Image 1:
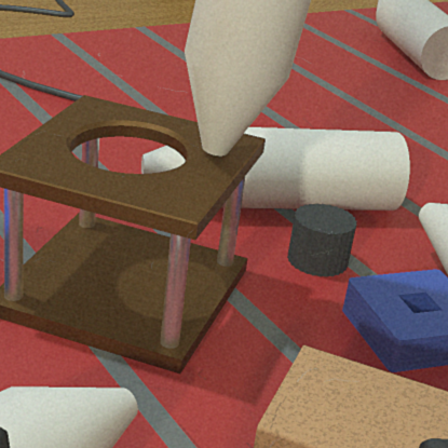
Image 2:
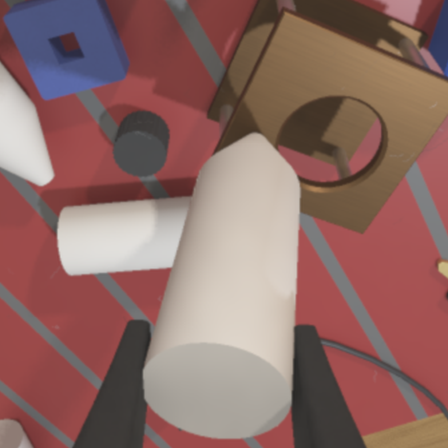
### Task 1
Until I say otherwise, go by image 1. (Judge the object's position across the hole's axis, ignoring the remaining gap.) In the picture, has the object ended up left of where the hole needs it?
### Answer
No
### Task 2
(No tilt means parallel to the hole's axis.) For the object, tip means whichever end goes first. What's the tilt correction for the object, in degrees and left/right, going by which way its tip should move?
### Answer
7° right
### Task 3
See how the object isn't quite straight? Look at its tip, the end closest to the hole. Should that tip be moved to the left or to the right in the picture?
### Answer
Right
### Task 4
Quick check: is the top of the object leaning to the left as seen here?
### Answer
No.
